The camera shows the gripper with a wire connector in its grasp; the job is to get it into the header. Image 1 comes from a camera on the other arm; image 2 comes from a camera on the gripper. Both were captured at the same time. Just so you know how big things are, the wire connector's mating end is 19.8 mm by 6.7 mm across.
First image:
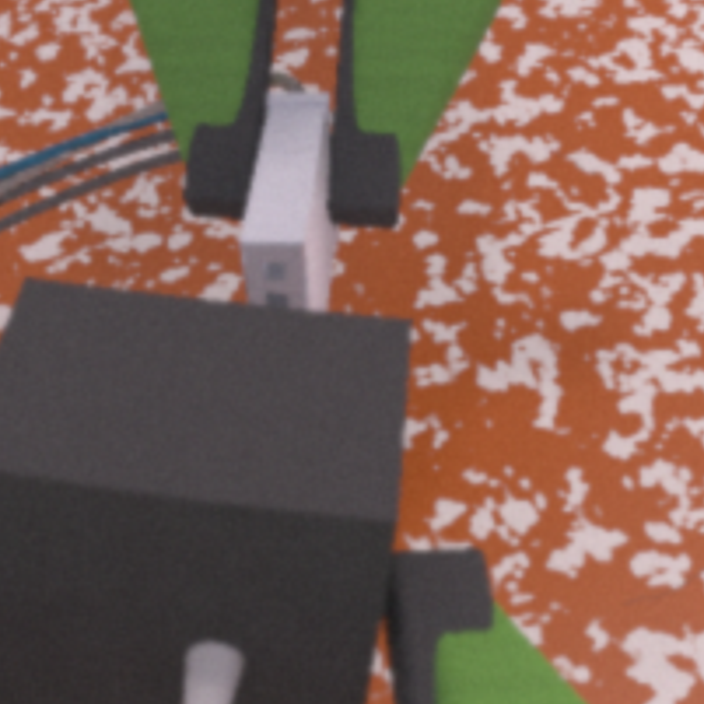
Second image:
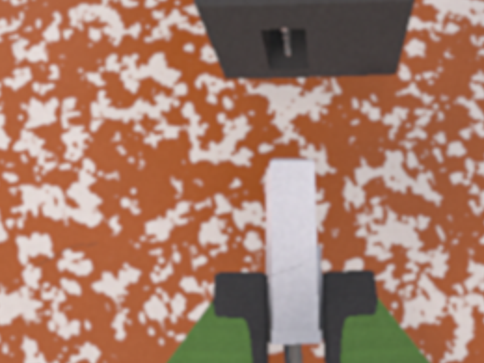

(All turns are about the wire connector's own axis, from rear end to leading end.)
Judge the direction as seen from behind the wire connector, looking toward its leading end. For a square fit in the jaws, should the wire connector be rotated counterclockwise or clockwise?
Counterclockwise
